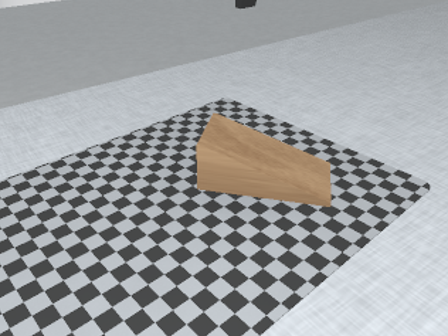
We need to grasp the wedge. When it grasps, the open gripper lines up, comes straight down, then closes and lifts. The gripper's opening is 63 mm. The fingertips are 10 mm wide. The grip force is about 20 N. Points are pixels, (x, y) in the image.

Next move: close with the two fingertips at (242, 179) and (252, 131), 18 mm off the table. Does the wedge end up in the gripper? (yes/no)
yes
